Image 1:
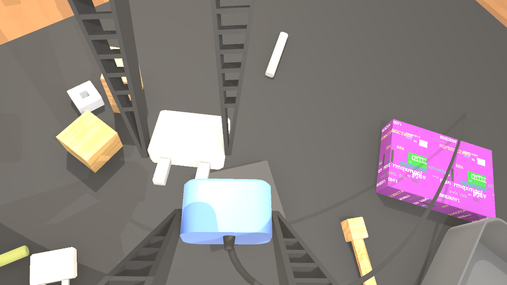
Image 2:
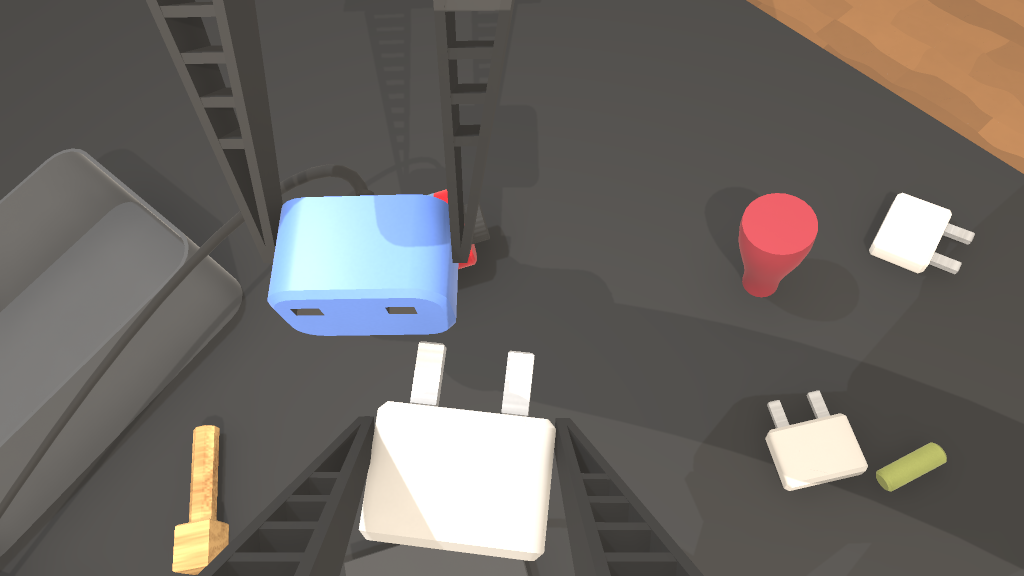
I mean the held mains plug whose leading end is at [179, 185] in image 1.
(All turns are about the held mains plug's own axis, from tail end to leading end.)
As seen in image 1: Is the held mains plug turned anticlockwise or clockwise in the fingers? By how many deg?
clockwise, 5°
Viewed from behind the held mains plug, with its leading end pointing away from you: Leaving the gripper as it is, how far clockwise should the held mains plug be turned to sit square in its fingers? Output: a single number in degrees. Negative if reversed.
5
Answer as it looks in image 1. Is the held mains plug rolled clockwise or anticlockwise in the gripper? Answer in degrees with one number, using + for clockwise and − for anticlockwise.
5
